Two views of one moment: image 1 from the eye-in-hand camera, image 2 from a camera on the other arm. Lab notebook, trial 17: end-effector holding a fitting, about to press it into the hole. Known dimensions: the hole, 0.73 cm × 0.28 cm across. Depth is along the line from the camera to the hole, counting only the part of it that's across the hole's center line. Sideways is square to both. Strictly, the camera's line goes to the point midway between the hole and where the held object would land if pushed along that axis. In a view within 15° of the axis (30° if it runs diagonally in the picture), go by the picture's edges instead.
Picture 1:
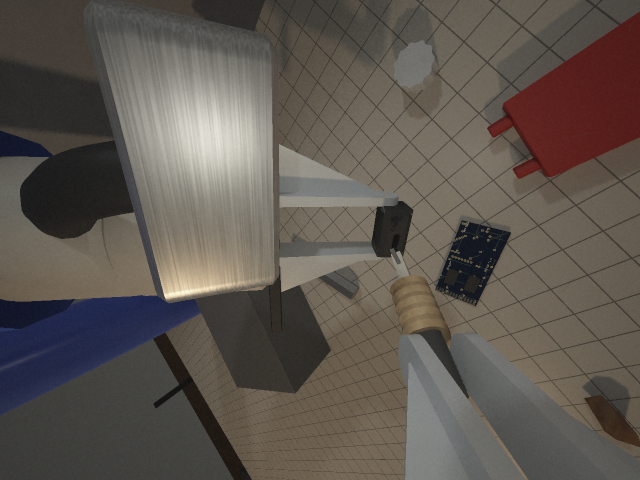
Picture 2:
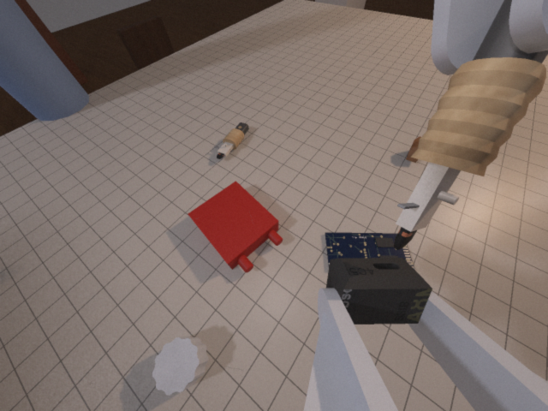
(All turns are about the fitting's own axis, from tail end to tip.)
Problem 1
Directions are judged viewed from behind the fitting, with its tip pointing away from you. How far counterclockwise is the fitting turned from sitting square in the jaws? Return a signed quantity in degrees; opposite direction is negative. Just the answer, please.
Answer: 30.5
